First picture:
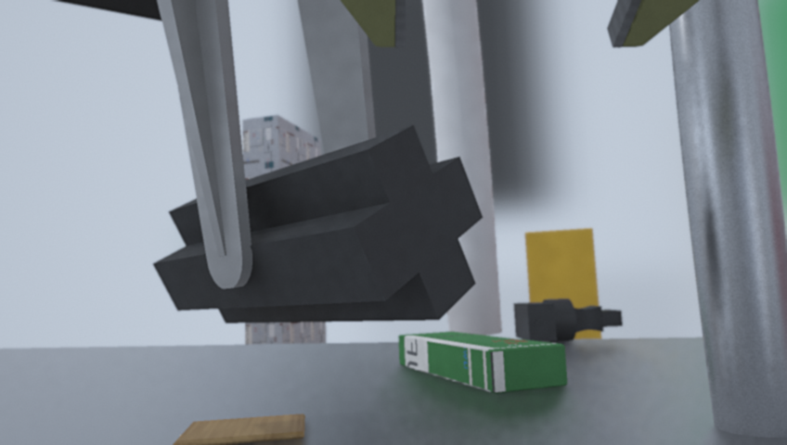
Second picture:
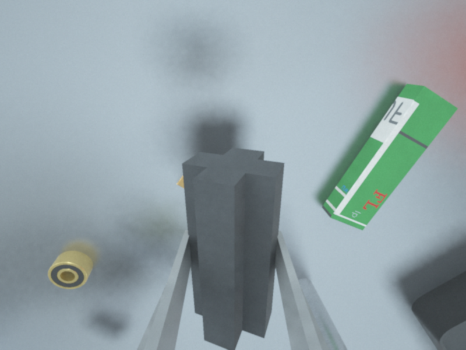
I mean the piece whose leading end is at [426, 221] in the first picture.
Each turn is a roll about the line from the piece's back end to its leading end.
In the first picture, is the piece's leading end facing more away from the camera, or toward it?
toward
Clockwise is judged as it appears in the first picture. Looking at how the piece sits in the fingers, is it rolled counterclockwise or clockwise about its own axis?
counterclockwise
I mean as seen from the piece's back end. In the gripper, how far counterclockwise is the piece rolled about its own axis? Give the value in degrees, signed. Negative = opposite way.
-21
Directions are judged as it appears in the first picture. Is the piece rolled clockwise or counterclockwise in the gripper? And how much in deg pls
counterclockwise, 21°
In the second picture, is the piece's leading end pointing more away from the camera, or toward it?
away
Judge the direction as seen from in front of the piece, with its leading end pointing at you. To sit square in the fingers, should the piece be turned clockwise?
yes
